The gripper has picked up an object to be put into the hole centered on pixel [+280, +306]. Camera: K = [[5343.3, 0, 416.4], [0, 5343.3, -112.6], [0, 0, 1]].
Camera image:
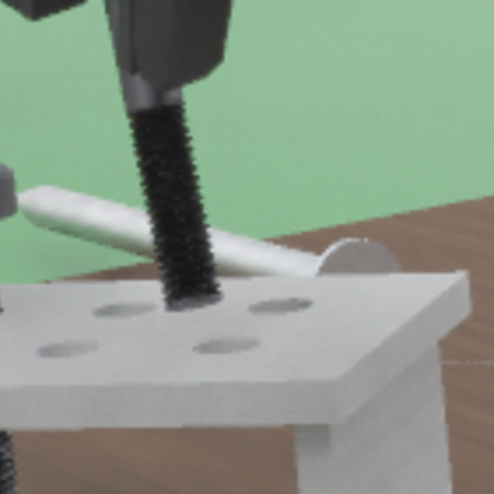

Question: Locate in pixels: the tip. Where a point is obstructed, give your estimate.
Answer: x=194, y=305
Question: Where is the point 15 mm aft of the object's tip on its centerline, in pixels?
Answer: x=158, y=123
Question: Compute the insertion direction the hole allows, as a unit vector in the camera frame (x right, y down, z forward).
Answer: [0.09, 0.99, 0.14]
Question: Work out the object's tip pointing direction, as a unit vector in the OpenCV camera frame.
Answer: [0.20, 0.96, -0.20]
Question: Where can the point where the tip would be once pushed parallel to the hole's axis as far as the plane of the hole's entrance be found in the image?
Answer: x=197, y=335
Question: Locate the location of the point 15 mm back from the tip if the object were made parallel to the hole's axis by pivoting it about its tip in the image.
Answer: x=176, y=120
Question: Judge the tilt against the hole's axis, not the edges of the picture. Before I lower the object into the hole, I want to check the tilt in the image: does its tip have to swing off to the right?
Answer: No
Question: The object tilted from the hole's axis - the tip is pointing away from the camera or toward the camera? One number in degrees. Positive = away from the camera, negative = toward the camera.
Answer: -19.8
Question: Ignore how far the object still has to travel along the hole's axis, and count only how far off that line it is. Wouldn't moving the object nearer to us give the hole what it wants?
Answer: No
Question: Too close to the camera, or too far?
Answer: Too close.
